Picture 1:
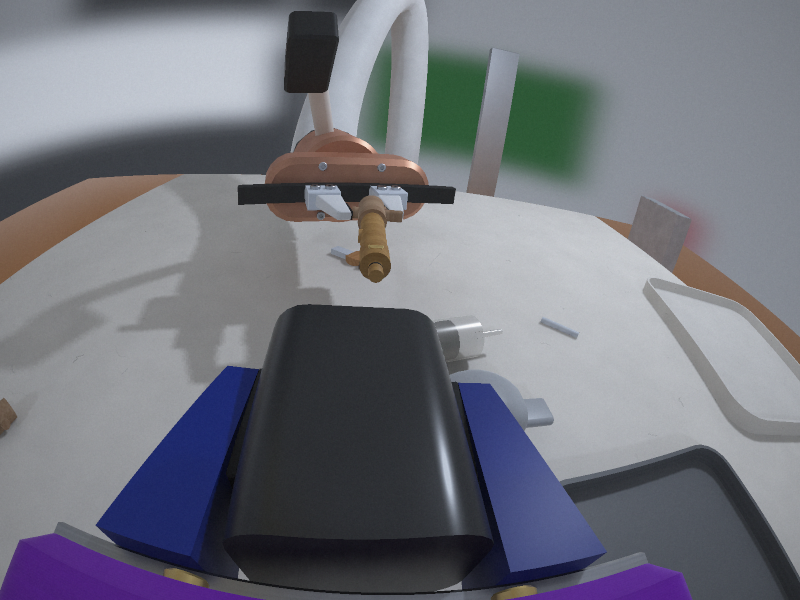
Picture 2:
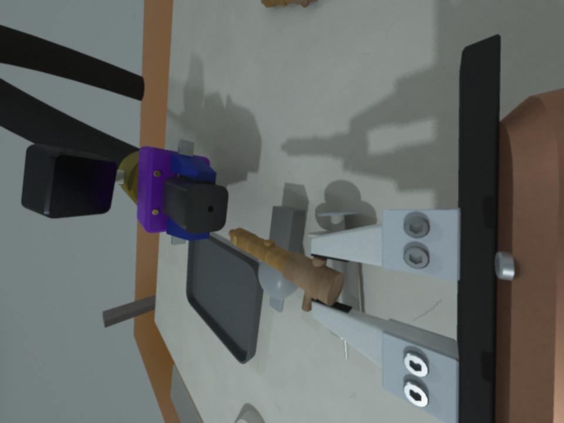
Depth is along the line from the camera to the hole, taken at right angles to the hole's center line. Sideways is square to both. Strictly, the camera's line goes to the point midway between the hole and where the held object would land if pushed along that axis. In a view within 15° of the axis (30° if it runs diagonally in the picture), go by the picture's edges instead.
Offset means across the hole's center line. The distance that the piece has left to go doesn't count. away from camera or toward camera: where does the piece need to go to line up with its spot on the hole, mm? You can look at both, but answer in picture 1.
away from camera, 4.7 mm
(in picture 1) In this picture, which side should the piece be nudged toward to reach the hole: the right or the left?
It should be nudged toward the left.
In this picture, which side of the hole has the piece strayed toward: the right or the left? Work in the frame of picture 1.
It has strayed toward the right.
